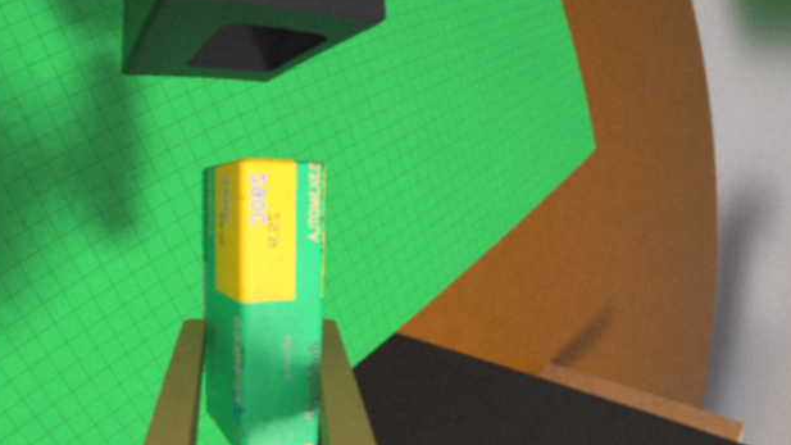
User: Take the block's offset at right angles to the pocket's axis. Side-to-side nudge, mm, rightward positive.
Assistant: -1.6 mm
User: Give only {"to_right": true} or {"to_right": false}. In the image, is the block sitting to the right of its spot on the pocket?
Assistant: {"to_right": true}
